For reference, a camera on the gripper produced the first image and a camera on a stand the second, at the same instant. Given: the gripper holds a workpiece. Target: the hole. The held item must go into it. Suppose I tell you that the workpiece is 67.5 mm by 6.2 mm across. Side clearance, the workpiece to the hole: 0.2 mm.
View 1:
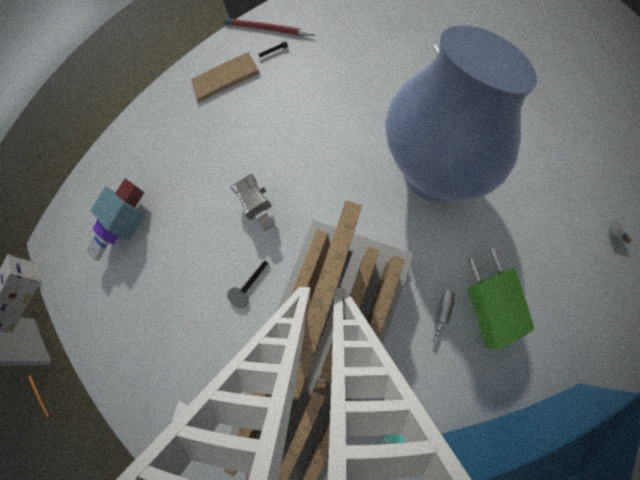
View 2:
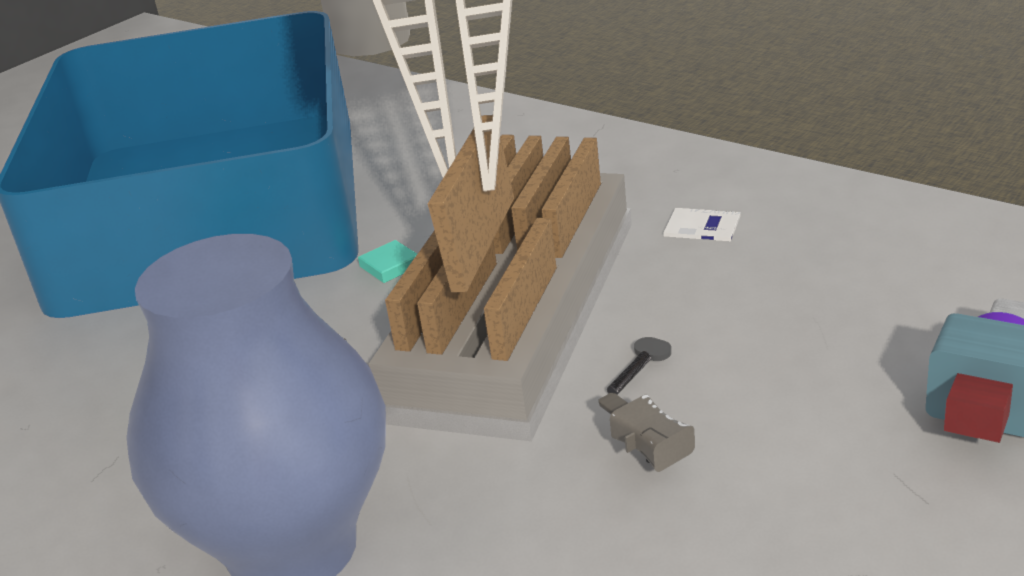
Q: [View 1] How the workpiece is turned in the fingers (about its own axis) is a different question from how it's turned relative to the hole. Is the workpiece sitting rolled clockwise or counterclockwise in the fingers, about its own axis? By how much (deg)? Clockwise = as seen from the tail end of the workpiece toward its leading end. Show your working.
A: Across its leading end, its midline runs from (316, 301) to (329, 306)
Square in the fingers, that would run from (315, 303) to (329, 304)
So it's rolled about 17° clockwise
Answer: 17° clockwise
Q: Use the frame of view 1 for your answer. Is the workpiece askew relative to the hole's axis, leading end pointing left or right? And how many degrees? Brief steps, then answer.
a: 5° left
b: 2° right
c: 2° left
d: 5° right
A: Leading end at (322, 303)
30 mm back along its center line: (323, 299)
If it were straight, that would be at (316, 299)
The difference has a component of 7.0 px right
At about 2.91 px/mm, that's 7.0 / 2.91 = 2.4 mm
Its tail end leans asin(2.4 / 30) = 5° that way, so its leading end points left
Answer: a
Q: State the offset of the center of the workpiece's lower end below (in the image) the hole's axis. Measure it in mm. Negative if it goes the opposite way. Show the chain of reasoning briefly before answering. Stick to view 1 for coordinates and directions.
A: Leading end at (322, 303), hole at (326, 306)
Gap along the axis ≈ 30.3 mm
Pushed straight in, it lands at (326, 306)
Its miss has a component of 0.0 px down in the image
Scale that way ≈ 1.8 px/mm
Offset = 0.0 / 1.8 = 0.0 mm
Answer: 0.0
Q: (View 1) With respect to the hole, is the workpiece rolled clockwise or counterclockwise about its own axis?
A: Counterclockwise
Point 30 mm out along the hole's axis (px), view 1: (322, 303)
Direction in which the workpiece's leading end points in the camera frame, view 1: [0.01, 0.28, 0.96]
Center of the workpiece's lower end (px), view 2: (484, 243)
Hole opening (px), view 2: (494, 307)
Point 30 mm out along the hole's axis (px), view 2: (484, 243)
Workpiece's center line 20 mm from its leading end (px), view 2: (473, 199)
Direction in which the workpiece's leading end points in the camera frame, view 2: [0.19, 0.82, 0.54]
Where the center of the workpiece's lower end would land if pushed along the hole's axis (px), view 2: (493, 307)
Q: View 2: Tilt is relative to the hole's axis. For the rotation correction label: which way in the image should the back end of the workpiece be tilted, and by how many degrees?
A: Right, 5°
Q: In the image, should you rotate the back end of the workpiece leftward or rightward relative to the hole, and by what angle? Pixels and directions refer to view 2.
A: Rightward, 5°
